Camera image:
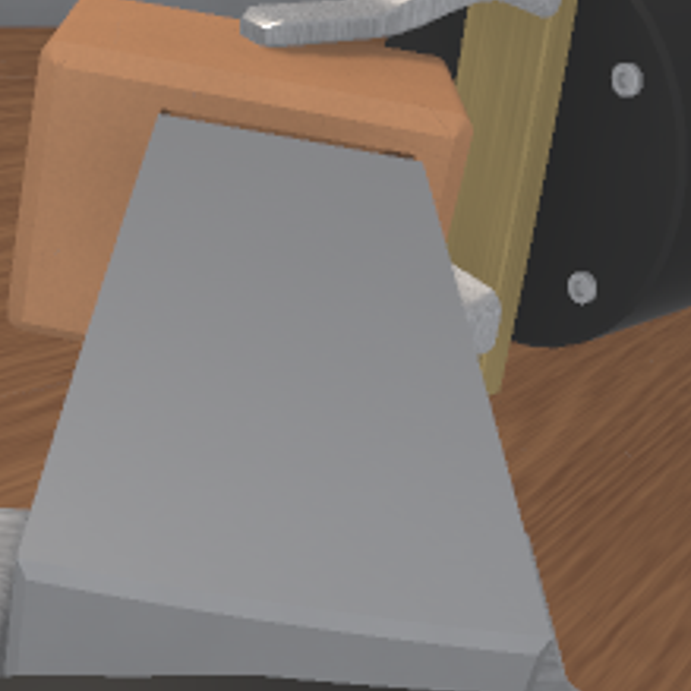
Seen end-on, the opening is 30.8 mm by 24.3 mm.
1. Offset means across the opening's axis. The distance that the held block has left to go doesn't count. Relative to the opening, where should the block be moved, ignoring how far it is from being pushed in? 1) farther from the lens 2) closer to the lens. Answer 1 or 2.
1
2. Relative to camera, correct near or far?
Far
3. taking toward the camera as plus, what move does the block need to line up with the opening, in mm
-2.7 mm
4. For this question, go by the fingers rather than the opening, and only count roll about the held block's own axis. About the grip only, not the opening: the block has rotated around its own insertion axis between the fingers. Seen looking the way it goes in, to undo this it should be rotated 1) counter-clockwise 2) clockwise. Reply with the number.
1
